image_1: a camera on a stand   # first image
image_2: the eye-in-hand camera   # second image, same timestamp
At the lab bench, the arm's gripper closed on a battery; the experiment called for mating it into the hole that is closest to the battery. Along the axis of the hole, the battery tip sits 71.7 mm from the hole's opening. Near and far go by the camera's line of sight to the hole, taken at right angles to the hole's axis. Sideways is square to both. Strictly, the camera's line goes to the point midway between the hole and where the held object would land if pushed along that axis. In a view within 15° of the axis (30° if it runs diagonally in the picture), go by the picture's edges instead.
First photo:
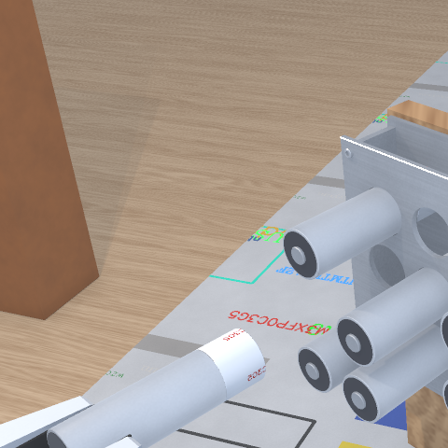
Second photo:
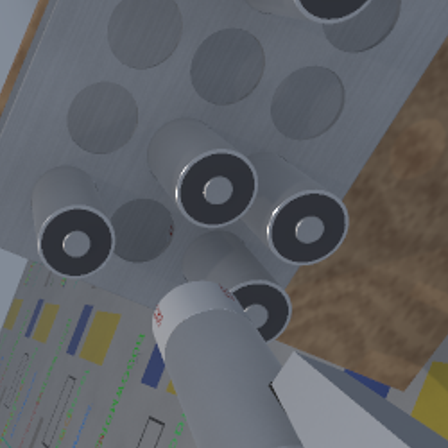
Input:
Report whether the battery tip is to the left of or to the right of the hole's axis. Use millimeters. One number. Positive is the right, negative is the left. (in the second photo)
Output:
1.7
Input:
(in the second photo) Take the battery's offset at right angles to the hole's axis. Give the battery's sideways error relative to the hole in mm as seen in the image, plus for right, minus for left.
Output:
+1.7 mm
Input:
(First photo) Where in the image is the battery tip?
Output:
[248, 353]
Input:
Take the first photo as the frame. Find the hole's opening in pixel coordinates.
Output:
[386, 268]
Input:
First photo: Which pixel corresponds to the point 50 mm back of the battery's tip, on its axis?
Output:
[122, 425]
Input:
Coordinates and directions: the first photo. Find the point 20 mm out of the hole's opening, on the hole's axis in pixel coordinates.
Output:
[351, 288]
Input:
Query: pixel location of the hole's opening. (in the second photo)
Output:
[140, 231]
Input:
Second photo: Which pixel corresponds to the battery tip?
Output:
[196, 320]
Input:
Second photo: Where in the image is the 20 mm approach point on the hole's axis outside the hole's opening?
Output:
[151, 251]
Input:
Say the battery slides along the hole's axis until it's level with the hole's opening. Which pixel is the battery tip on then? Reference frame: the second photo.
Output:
[145, 228]
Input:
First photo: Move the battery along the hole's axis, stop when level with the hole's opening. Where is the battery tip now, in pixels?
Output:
[389, 271]
